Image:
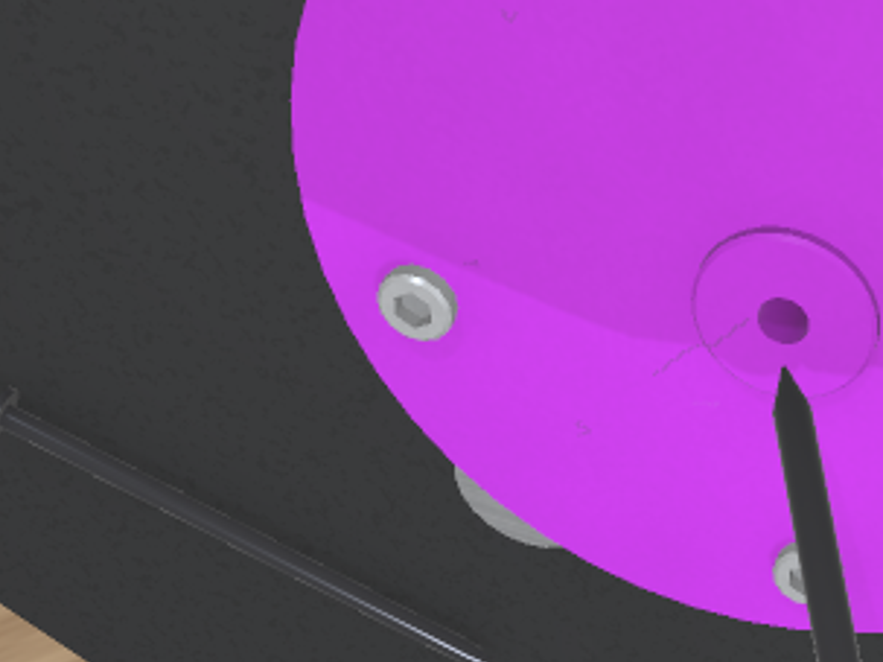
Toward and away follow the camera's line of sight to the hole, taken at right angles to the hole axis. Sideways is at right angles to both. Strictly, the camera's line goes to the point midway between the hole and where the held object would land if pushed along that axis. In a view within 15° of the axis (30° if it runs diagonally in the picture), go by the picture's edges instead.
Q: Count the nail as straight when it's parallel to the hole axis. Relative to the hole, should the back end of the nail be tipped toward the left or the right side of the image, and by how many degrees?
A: Toward the left side, 23 degrees

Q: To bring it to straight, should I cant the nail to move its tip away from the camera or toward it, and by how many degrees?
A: Tip away from the camera, 5°

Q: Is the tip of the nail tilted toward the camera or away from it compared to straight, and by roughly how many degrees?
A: Toward the camera, 5°

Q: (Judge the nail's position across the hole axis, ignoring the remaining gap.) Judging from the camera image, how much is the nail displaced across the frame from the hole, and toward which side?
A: 1.5 mm toward the right

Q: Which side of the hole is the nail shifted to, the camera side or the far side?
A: The far side, 3.5 mm.
